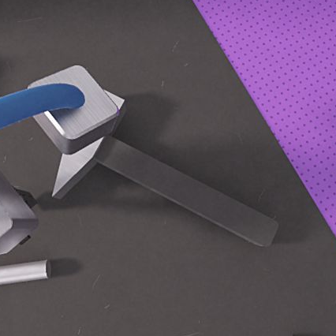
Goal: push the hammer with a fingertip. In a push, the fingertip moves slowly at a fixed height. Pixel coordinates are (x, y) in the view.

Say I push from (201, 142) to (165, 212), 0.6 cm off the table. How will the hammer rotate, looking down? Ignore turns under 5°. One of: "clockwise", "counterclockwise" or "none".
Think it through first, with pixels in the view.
In the view, it goes mostly down.
The center of mass is at (99, 142).
The push's line passes right of the center of mass.
Pushing down, right of the center of mass, turns it clockwise.
Answer: clockwise
